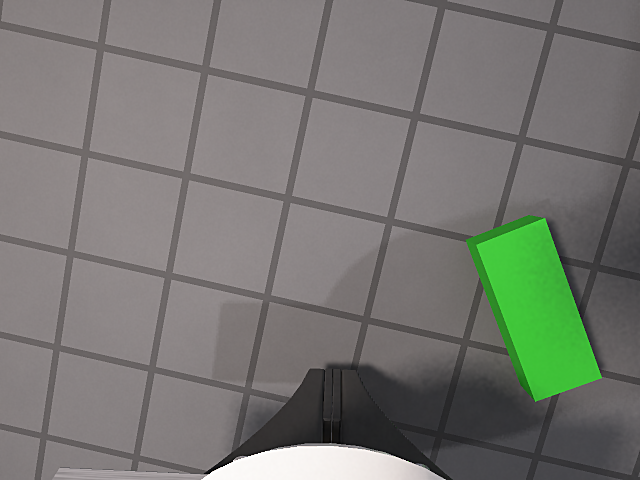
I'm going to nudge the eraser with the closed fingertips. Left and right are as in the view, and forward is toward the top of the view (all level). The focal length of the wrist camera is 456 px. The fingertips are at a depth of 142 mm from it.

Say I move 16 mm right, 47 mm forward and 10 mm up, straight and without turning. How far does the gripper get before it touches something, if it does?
All the way
